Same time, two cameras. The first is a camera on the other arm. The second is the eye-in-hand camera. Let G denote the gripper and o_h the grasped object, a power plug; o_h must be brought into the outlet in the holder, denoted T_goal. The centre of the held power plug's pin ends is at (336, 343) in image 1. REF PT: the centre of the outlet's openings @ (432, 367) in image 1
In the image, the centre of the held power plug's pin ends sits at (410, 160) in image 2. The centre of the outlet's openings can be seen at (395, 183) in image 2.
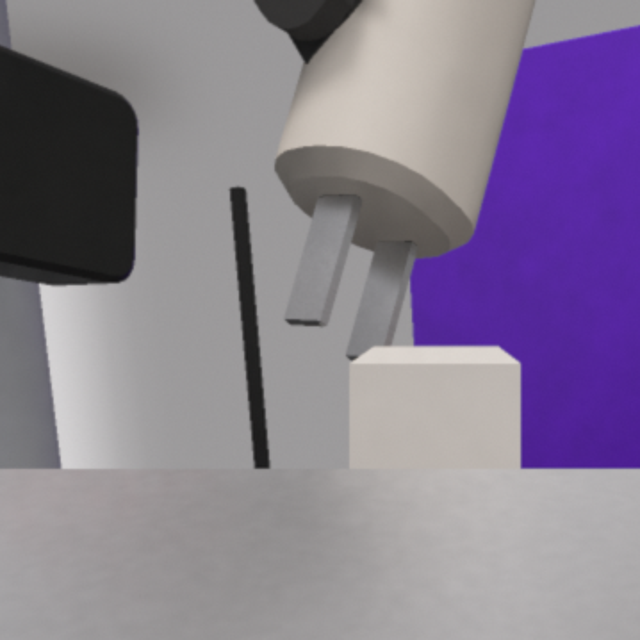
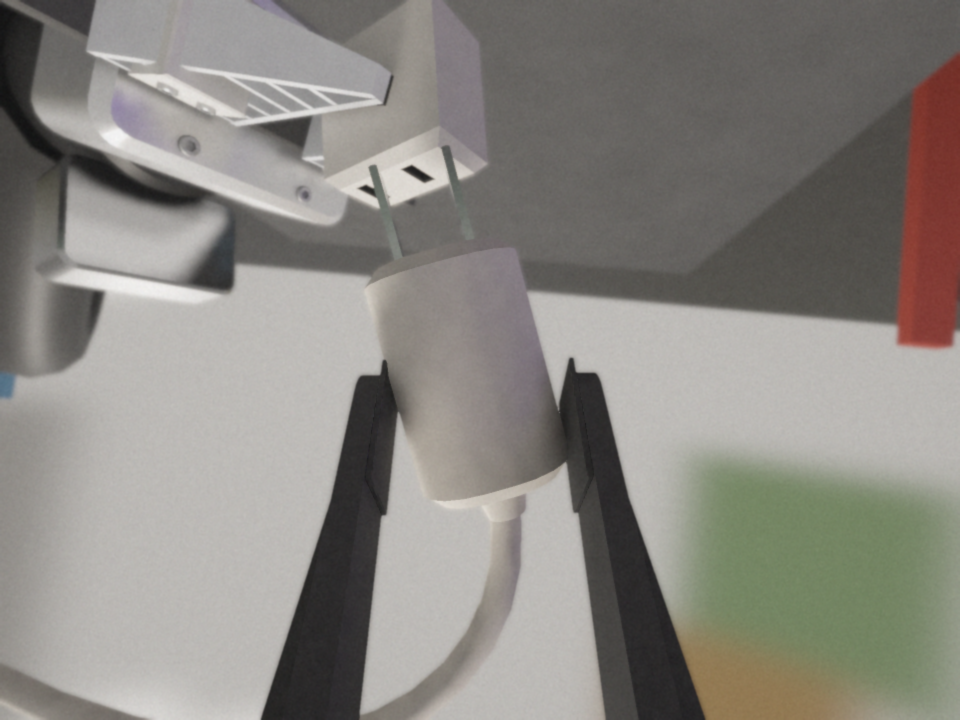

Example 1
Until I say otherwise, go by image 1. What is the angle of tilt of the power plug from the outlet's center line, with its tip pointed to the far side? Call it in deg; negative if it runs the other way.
-3
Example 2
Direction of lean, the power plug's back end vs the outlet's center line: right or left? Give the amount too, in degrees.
right, 15°
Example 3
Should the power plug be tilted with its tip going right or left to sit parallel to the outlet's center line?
right
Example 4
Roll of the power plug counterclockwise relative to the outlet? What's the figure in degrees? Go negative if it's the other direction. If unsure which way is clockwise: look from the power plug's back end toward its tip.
-32
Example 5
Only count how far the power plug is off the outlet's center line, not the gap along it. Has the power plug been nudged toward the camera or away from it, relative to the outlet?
Away from it
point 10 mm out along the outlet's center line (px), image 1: (432, 281)
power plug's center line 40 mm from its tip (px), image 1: (413, 66)
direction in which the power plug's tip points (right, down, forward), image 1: [-0.25, 0.96, -0.10]
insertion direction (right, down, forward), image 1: [0.00, 1.00, -0.03]
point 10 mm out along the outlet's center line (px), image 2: (397, 228)
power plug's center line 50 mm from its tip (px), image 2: (485, 433)
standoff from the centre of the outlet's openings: 6 mm
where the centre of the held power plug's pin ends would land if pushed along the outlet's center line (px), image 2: (408, 129)
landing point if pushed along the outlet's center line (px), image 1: (336, 388)
